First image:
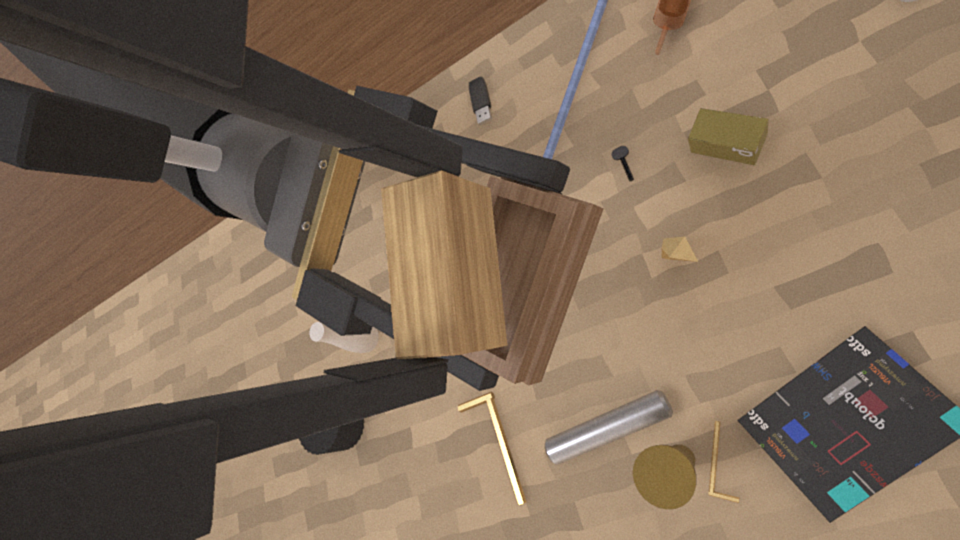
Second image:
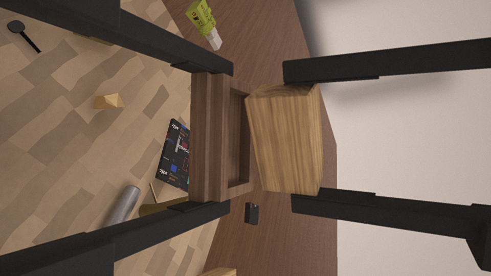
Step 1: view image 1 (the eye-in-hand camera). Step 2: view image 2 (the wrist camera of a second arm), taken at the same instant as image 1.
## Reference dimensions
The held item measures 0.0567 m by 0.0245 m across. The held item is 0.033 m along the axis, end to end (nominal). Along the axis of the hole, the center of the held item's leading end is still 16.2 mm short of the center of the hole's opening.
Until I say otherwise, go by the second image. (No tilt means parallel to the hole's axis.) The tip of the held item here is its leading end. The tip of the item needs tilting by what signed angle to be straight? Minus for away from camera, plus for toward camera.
-2°
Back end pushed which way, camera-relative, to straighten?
Toward the camera.
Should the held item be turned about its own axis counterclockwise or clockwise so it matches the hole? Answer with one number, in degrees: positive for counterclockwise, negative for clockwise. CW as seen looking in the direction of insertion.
-28
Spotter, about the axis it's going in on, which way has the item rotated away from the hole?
Counterclockwise
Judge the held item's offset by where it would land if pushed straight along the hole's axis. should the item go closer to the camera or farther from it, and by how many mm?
farther from the camera, 4.2 mm
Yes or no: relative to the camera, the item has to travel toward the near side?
No
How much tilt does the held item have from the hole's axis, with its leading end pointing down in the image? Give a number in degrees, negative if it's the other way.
0
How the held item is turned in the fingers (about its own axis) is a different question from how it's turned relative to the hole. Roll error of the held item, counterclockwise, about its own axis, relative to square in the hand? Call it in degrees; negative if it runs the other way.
11
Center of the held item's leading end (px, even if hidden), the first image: (470, 270)
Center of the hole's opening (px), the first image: (501, 276)
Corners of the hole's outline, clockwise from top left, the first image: (497, 195), (556, 214), (505, 360), (452, 332)
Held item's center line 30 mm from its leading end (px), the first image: (421, 267)
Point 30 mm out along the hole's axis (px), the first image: (457, 273)
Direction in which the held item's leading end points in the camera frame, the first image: [0.51, 0.04, 0.86]
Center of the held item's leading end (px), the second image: (260, 138)
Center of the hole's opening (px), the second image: (240, 138)
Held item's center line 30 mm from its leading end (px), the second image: (312, 139)
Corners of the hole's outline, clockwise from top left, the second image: (230, 87), (251, 94), (249, 182), (227, 188)
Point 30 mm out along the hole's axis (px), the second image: (285, 139)
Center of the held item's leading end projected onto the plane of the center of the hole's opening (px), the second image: (237, 137)
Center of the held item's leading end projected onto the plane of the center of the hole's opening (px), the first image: (493, 272)
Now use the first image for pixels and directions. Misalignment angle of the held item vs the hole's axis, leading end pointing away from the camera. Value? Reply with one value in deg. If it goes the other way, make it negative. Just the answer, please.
2
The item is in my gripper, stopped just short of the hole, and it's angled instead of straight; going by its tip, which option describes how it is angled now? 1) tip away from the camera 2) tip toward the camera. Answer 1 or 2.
1
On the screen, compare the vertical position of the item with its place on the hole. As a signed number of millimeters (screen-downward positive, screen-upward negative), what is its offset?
-1.5 mm
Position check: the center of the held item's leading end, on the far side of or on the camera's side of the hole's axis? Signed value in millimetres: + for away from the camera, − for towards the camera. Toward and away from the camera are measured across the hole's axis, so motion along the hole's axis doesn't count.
3.9
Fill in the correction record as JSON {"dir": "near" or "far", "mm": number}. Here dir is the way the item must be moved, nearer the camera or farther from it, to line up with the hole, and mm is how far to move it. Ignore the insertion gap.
{"dir": "near", "mm": 3.9}
